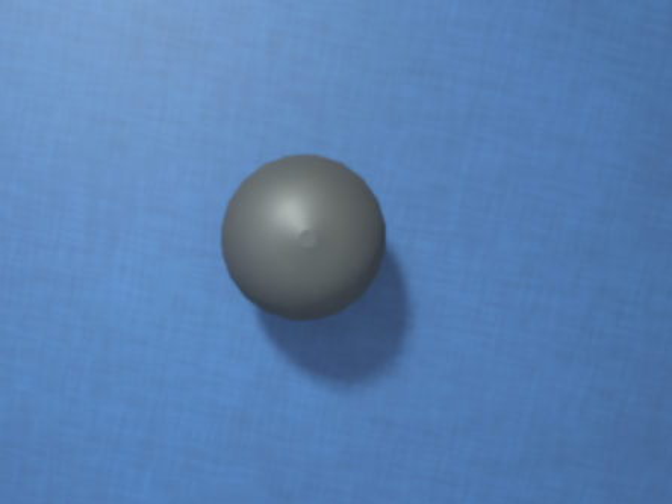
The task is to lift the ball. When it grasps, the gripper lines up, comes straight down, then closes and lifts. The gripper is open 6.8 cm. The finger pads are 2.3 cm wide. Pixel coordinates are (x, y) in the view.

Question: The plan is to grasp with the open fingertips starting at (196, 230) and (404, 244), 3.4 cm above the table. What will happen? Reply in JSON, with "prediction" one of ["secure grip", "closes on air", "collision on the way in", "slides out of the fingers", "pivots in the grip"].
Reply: {"prediction": "secure grip"}
